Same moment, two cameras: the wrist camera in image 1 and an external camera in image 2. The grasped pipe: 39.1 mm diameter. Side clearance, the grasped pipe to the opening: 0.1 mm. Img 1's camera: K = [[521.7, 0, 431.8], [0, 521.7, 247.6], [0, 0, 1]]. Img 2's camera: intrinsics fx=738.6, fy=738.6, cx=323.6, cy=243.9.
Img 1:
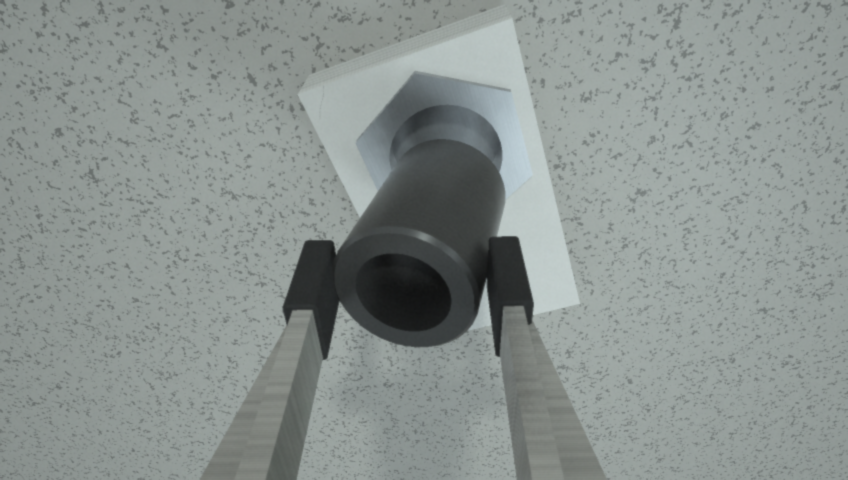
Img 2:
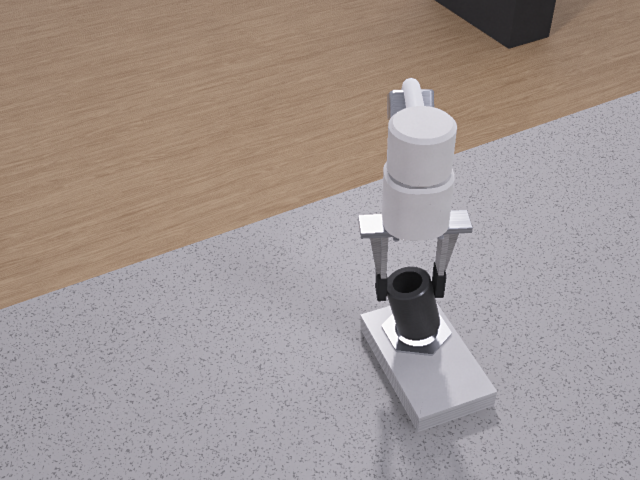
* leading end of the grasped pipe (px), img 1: (447, 194)
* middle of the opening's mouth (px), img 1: (445, 159)
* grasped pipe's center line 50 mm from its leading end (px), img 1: (406, 286)
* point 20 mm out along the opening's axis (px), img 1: (447, 188)
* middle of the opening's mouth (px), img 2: (416, 328)
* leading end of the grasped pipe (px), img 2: (418, 323)
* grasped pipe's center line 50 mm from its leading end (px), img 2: (408, 284)
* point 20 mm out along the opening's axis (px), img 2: (417, 313)
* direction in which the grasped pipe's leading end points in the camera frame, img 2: [0.26, 0.73, 0.64]
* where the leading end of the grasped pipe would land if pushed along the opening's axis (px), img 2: (417, 333)
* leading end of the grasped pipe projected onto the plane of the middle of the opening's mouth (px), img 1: (446, 174)
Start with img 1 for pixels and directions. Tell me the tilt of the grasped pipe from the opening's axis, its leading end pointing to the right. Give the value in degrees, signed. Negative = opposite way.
13
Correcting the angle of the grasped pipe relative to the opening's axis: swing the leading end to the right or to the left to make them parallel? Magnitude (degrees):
left, 13°
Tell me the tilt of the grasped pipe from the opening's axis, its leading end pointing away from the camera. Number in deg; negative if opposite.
2
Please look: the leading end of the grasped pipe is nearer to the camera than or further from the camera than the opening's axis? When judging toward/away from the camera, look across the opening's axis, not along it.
further
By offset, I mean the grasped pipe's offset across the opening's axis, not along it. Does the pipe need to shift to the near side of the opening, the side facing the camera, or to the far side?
near
